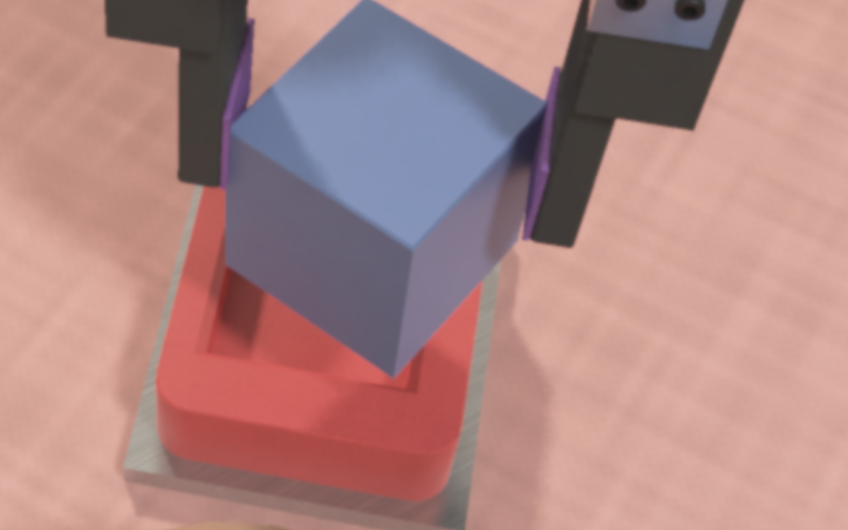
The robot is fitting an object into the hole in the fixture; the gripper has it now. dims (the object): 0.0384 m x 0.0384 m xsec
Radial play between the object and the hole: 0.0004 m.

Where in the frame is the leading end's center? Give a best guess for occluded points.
[371, 254]
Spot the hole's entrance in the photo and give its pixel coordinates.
[322, 282]
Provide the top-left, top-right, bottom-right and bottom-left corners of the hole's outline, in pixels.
[243, 188], [434, 220], [407, 383], [206, 347]
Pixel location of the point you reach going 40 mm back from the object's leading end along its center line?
[388, 119]
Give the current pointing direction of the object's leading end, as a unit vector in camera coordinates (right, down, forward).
[0.03, 0.55, 0.84]
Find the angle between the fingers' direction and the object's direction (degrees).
2 degrees
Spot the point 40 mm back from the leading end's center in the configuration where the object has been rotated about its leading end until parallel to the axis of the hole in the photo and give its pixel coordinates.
[393, 117]
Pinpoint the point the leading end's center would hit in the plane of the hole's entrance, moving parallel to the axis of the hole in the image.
[361, 317]
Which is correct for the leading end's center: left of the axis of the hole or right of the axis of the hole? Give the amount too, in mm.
right, 8.5 mm
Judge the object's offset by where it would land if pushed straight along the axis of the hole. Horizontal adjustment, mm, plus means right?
-8.5 mm
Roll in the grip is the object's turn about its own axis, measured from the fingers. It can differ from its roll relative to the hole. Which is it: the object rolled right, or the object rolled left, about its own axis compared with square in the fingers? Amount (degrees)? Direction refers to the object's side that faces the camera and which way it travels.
left, 29 degrees
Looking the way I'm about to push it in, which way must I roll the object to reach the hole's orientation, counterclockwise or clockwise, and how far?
Counterclockwise, 29°.
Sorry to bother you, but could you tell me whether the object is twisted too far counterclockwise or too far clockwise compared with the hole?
Clockwise
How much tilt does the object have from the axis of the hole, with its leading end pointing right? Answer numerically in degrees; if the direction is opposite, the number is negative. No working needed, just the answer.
1
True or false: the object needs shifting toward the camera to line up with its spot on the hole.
False
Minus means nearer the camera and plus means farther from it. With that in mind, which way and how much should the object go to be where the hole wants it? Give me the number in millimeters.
+6.9 mm
